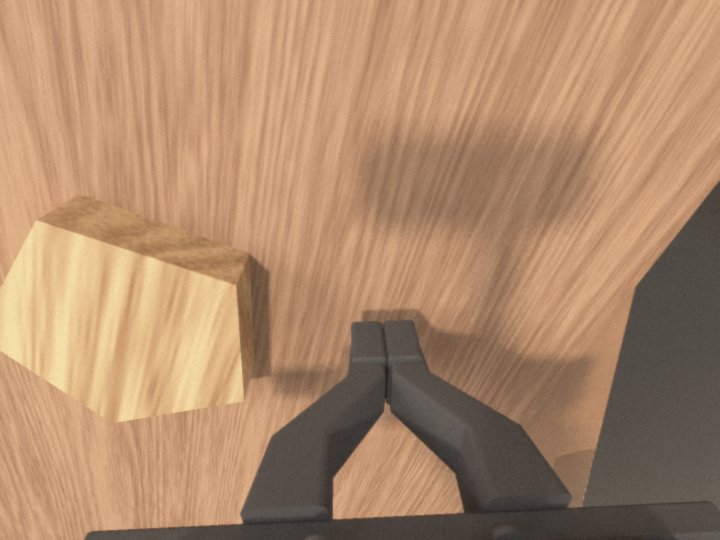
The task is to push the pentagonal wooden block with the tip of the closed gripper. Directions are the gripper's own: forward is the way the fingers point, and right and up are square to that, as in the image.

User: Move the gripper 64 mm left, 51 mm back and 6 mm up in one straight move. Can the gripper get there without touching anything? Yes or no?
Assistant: Yes

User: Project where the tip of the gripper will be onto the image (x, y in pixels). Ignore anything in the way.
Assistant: [82, 516]

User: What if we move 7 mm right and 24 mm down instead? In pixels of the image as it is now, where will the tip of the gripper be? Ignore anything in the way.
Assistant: [398, 393]

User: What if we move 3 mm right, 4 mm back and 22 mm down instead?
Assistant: [391, 397]
